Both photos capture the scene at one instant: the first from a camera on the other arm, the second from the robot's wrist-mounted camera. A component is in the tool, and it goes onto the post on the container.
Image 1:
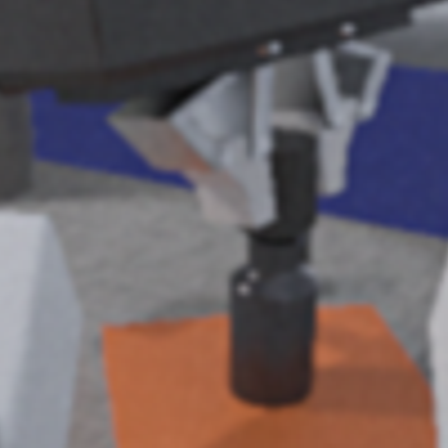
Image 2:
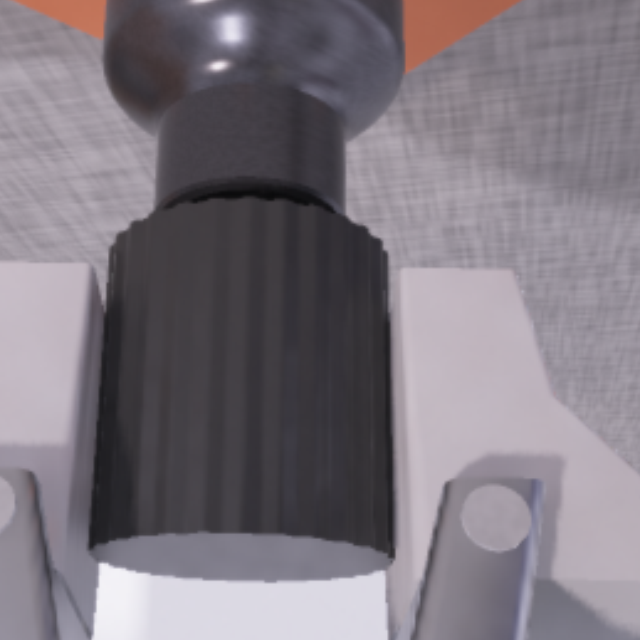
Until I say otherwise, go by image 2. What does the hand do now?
It's lined up and straight, so push it straight on.
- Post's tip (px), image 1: (275, 233)
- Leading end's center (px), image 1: (275, 222)
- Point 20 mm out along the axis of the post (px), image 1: (277, 170)
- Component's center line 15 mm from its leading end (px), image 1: (277, 175)
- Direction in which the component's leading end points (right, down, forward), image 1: [-0.01, 0.89, 0.46]
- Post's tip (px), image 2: (249, 227)
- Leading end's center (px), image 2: (248, 263)
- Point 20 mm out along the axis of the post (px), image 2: (243, 443)
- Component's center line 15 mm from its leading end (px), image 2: (244, 426)
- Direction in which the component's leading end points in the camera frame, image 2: [0.03, -0.94, 0.33]
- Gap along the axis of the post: 3.5 mm
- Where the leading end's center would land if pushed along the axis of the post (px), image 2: (249, 227)
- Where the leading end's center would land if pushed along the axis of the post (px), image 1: (275, 233)
